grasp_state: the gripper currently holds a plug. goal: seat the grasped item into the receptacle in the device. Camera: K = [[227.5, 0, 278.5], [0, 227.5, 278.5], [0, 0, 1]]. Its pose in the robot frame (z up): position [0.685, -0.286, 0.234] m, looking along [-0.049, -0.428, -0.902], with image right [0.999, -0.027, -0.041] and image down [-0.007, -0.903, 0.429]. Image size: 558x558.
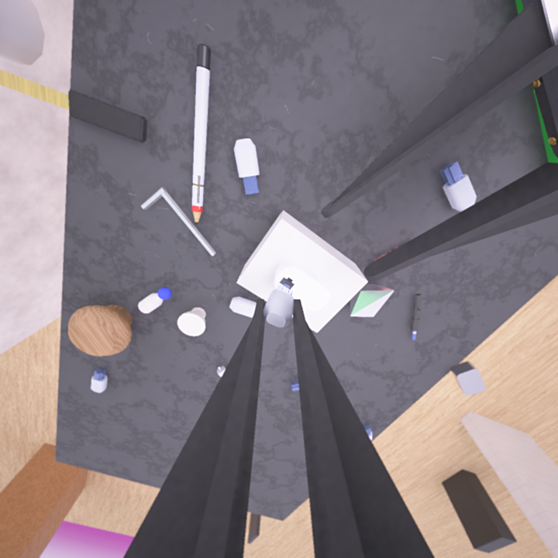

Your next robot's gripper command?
Swing the plug's tail end 6 degrees right and 4 degrees to the far side, pivoting on its leading end. Turn it 12 degrees clockwise, as seen from its tail end. Move the plug 1.9 mm right and 2.1 mm to the far side. Then guide it straight in.
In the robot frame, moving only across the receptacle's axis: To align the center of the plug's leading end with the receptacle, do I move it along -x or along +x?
+x
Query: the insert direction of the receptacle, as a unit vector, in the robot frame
[0.00, 0.00, -1.00]
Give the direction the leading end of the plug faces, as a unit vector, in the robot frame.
[0.10, -0.08, -0.99]
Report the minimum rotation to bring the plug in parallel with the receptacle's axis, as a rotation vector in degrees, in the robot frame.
[4, 5, 0]
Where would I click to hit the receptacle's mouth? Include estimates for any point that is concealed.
(287, 283)
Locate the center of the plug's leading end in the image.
(284, 290)
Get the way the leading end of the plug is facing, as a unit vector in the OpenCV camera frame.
[0.14, -0.36, 0.92]
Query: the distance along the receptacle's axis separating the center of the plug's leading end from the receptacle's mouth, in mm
16.9 mm
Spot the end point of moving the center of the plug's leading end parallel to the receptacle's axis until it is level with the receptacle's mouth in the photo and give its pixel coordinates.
(284, 281)
